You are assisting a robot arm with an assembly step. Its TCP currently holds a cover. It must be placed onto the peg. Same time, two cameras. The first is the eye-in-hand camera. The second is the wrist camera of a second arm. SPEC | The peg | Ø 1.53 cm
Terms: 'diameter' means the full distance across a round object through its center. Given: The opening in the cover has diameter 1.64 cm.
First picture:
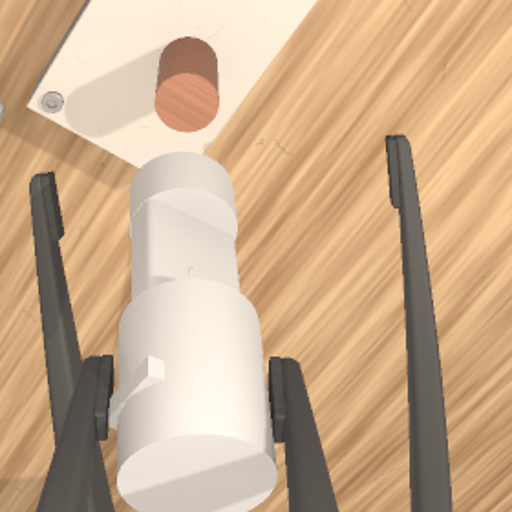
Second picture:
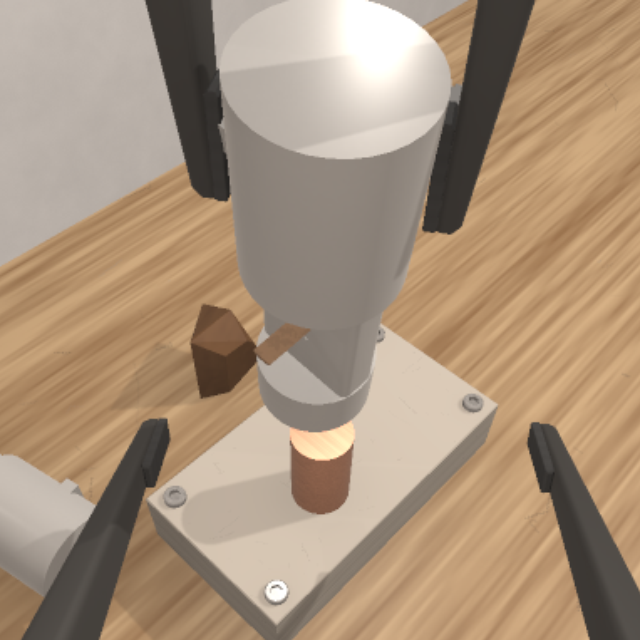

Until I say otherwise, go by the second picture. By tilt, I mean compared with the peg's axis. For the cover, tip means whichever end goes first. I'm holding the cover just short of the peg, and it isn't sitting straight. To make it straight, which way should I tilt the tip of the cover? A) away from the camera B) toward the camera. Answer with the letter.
B

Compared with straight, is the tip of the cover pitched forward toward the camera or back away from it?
The tip is pitched back away from the camera.

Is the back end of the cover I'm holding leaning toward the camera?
Yes.

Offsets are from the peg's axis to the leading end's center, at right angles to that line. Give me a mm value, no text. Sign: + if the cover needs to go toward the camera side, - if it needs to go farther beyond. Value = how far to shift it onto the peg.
-8

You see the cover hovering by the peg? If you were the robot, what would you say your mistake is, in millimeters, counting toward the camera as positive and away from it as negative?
+8 mm

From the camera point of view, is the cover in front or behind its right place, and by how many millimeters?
In front, 8 mm

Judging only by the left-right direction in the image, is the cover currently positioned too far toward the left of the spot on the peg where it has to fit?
Yes

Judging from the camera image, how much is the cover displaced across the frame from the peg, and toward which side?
2 mm toward the left
